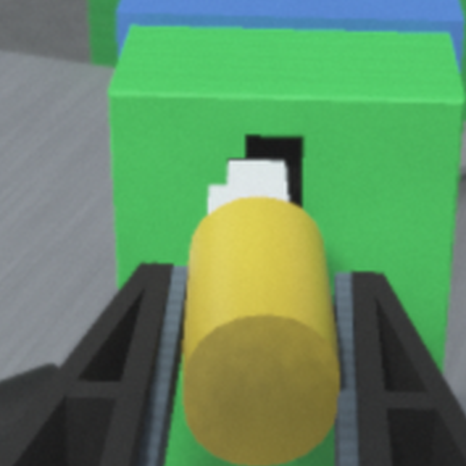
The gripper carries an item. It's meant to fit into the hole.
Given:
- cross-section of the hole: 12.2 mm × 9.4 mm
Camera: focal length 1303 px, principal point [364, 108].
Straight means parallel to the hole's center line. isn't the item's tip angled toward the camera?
no

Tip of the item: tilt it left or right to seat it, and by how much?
Right by 3°

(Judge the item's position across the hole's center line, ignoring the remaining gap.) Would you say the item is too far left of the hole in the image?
Yes

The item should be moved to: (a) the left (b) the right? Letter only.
b

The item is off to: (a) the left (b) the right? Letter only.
a
